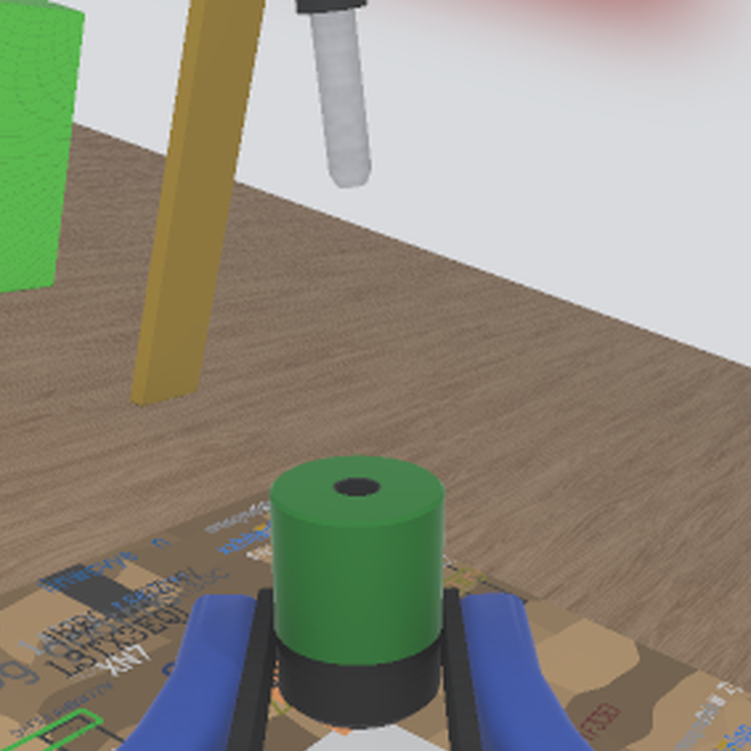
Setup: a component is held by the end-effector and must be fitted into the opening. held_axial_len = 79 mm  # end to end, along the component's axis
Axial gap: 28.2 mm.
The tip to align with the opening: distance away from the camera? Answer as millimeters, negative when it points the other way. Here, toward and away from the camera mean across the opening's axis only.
-2.7
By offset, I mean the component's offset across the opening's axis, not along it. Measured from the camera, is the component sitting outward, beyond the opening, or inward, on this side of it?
Outward
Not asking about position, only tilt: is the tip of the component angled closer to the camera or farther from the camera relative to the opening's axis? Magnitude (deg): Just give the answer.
Farther, 1°
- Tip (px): [351, 184]
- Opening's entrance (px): [357, 486]
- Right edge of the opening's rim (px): [379, 486]
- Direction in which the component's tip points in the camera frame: [0.11, 0.86, 0.50]
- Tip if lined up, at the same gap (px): [354, 190]
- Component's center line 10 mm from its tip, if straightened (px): [350, 63]
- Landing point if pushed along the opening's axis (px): [355, 476]
